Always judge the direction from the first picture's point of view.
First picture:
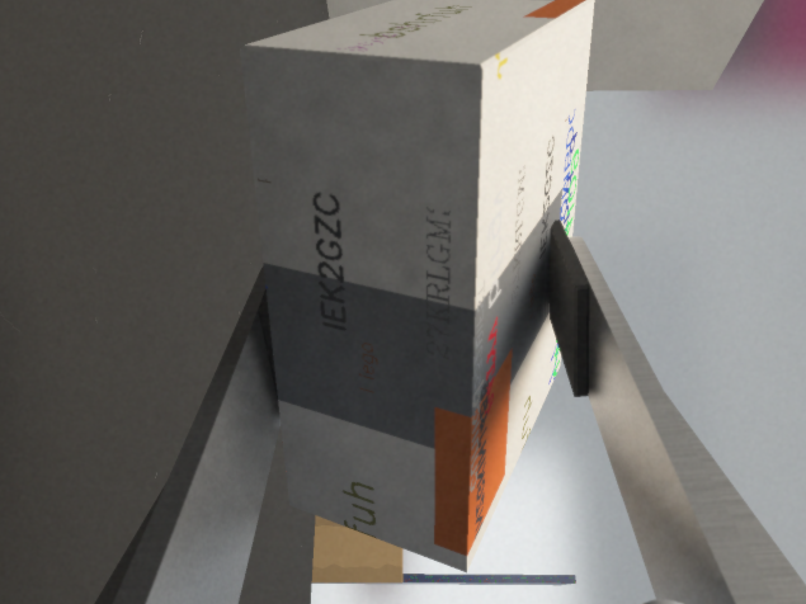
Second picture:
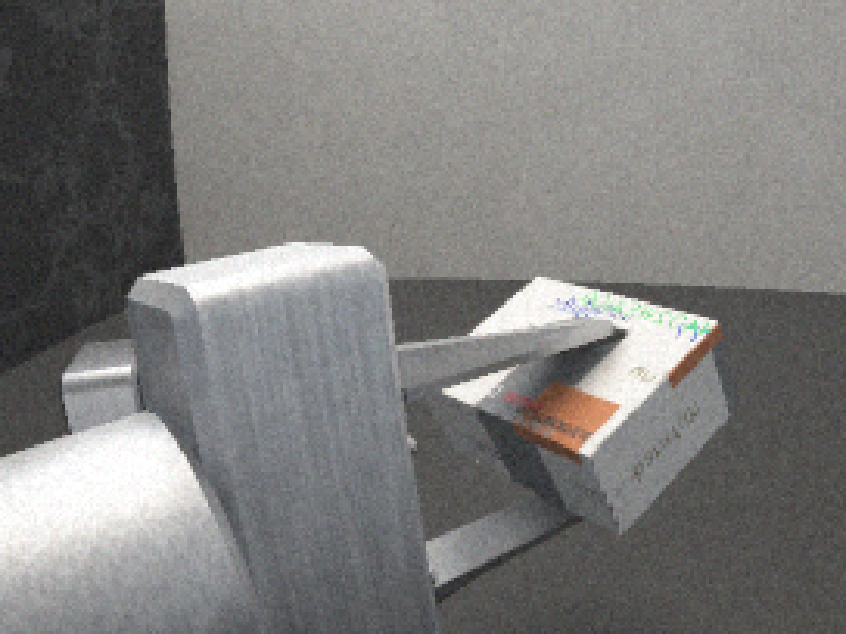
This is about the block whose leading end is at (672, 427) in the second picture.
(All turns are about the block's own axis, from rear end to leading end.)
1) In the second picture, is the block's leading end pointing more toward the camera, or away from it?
toward
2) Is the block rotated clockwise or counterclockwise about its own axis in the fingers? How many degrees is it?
clockwise, 24 degrees
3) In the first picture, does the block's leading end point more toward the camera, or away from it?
away
